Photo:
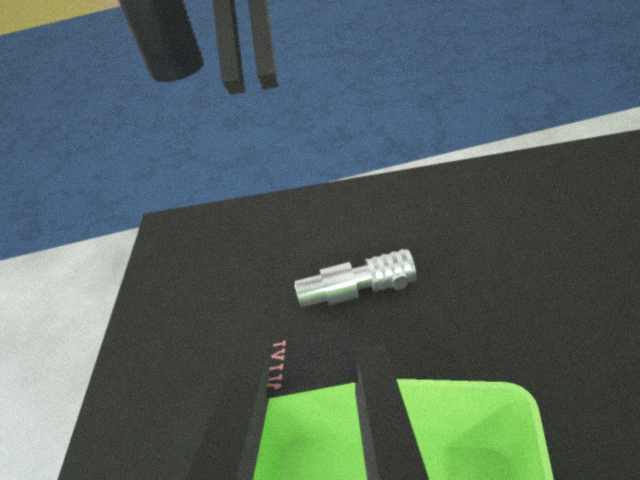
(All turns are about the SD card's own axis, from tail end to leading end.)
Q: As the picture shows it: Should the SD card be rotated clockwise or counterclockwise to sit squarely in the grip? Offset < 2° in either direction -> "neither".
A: Clockwise
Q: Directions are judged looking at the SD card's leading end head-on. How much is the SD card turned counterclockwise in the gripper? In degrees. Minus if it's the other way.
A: -12
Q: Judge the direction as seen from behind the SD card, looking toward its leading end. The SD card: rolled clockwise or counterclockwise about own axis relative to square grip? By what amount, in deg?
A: 12° counterclockwise
